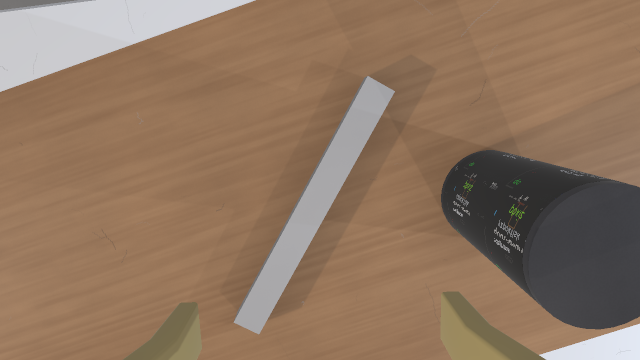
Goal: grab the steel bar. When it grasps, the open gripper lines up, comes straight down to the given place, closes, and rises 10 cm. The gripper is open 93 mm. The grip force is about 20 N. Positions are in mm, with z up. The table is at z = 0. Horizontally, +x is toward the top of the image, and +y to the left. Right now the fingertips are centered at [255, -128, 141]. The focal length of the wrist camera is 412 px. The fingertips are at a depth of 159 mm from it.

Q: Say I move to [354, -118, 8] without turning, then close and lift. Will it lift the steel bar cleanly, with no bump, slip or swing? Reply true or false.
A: false

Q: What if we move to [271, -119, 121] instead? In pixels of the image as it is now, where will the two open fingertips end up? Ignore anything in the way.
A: [190, 266] and [408, 257]

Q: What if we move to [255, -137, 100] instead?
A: [241, 281] and [434, 273]

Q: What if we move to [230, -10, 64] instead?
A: [31, 296] and [194, 289]

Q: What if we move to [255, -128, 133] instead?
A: [205, 315] and [434, 306]

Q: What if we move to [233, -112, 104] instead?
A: [191, 327] and [383, 319]

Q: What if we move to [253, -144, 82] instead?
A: [262, 269] and [437, 262]

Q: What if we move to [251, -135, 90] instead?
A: [241, 279] and [424, 272]
